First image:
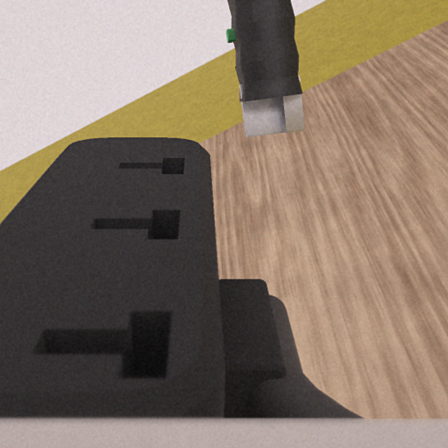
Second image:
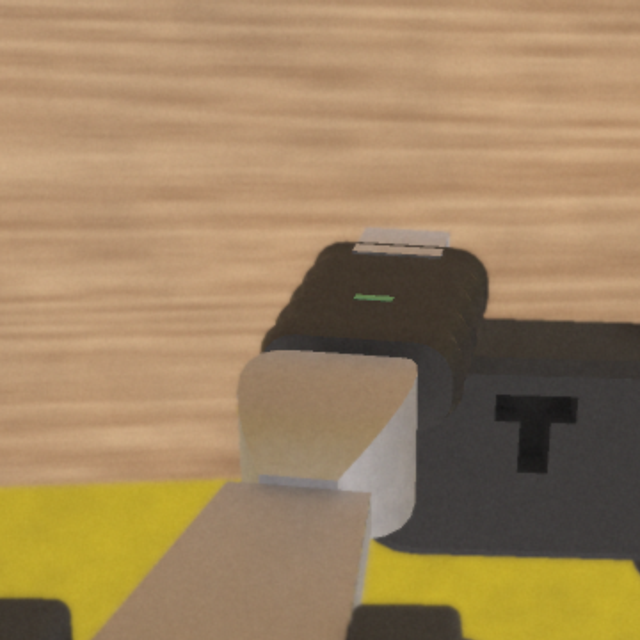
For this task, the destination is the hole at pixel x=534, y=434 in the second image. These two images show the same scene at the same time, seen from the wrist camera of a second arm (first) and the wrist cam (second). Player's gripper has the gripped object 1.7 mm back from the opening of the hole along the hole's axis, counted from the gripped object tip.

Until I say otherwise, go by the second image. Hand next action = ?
Tilt the gripped object's tail end 10 degrees right and 5 degrees toward the camera, pivoting on its tip. Shift the gripped object 10.9 mm right and 24.0 mm away from the camera. Then guide it straight in.

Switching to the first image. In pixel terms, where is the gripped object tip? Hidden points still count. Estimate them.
[273, 133]

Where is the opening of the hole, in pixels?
[151, 165]

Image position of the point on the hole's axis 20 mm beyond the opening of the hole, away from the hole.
[148, 31]

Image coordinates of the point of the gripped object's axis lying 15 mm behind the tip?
[263, 47]

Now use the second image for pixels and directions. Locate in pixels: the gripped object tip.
[408, 268]

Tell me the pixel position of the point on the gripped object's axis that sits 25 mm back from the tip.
[371, 349]

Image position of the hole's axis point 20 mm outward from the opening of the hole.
[552, 492]

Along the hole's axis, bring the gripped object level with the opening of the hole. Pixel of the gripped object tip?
[408, 265]

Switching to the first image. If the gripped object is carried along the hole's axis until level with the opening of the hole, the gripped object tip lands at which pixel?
[272, 142]
